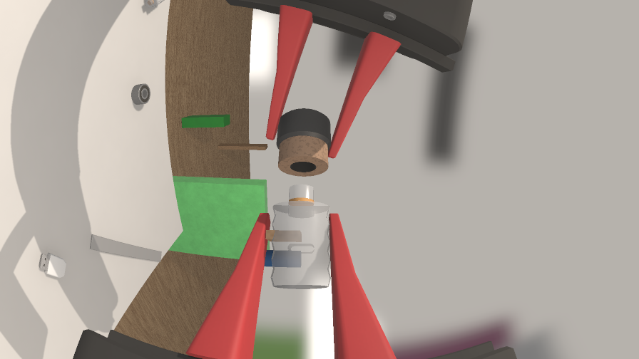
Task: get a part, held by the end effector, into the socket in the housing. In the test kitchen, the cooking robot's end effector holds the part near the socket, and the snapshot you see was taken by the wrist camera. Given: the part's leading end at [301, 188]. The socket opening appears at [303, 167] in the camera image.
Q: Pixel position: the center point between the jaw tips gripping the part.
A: [299, 218]
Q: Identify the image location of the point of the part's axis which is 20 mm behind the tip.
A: [300, 236]
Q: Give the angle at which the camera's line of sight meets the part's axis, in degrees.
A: 71
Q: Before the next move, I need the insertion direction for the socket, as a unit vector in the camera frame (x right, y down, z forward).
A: [0.00, -0.93, 0.36]
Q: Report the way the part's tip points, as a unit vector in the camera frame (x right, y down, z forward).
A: [-0.01, -0.94, 0.35]
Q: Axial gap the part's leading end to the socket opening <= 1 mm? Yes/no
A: no
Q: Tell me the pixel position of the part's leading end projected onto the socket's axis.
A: [302, 191]
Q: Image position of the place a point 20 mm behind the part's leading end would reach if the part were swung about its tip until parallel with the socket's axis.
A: [300, 235]
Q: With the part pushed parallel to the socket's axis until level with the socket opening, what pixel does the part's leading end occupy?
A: [302, 163]
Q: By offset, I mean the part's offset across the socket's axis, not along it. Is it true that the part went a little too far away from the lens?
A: No
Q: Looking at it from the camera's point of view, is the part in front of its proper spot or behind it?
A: front
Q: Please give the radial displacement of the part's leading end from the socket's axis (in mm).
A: 4
